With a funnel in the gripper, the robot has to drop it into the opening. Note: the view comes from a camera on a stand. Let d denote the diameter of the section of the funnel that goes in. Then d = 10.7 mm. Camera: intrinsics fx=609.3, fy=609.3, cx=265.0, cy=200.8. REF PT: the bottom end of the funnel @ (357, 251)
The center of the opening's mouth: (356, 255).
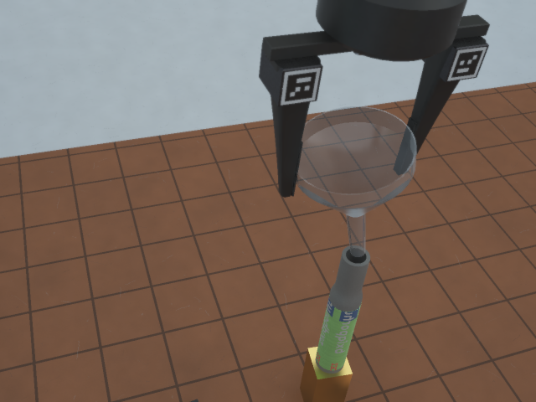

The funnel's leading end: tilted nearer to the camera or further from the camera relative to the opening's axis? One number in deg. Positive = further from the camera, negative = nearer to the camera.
9
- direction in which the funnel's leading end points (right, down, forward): [0.15, 0.65, 0.75]
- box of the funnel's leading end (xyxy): [350, 245, 365, 257]
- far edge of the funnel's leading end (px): (359, 245)

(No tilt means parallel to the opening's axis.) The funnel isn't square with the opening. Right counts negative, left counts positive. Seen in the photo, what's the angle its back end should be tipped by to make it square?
-10°

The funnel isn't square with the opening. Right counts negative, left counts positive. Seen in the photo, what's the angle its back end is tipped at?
10°

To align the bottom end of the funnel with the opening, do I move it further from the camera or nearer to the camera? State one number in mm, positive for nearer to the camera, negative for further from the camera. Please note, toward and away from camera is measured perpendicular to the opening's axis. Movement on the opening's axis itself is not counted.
1.5
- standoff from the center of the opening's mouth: 2.6 mm
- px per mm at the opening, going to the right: 1.8
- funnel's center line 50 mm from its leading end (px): (354, 193)
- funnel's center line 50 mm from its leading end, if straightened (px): (374, 186)
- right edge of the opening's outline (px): (366, 258)

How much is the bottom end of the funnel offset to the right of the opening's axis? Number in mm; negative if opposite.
0.3

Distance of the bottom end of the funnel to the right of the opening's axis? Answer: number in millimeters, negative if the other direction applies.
0.3
